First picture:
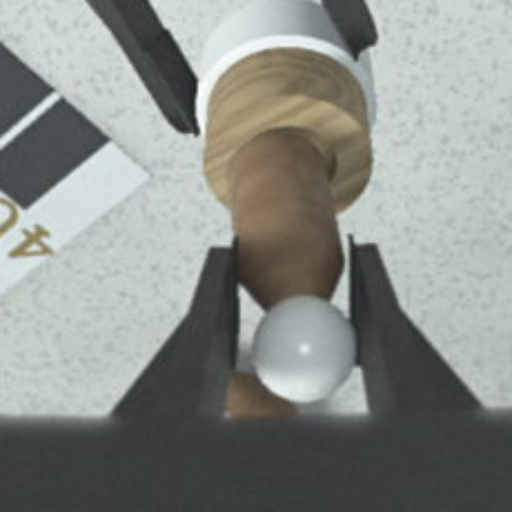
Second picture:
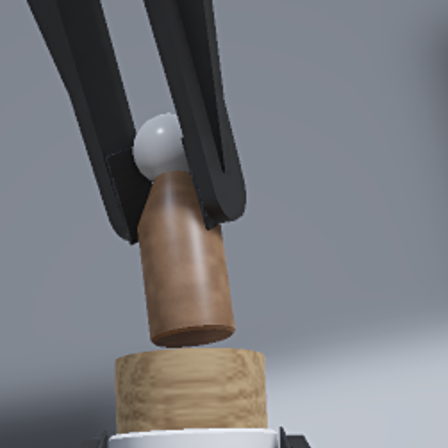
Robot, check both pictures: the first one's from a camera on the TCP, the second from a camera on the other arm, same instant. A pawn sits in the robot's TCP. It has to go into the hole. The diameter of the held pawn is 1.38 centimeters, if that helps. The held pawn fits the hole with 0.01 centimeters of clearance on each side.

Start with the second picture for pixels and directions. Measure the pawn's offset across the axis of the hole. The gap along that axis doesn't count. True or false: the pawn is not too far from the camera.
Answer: True
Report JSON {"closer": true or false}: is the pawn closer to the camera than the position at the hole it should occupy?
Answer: {"closer": true}
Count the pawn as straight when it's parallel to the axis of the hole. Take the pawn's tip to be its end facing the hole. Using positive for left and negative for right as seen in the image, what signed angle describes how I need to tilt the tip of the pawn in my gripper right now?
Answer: 5°
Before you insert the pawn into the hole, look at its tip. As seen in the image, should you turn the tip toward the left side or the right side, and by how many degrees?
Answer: The left side, 5 degrees
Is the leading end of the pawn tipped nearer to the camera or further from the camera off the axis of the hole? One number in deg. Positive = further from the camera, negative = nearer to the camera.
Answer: -2
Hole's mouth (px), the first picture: [288, 165]
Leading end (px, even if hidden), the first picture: [275, 170]
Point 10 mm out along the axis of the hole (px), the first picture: [289, 212]
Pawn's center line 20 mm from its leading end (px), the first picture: [291, 270]
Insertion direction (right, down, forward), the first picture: [-0.02, -0.62, 0.79]
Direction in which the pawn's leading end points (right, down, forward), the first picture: [-0.11, -0.61, 0.79]
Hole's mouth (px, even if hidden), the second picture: [189, 359]
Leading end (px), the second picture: [193, 338]
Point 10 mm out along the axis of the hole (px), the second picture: [187, 299]
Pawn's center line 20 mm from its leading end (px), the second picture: [178, 221]
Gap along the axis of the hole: 3.0 mm
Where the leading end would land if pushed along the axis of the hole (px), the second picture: [194, 357]
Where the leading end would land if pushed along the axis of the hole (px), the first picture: [275, 156]
